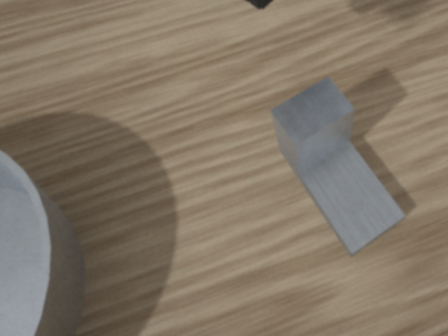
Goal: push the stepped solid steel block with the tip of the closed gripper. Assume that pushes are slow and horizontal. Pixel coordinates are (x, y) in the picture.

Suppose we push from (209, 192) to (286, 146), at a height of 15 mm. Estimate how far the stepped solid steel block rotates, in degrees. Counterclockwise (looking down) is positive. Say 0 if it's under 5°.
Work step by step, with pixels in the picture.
In the picture, it goes mostly right.
The center of mass is at (326, 154).
The push's line passes above the center of mass.
Pushing right, above the center of mass, turns it clockwise.
Answer: -11
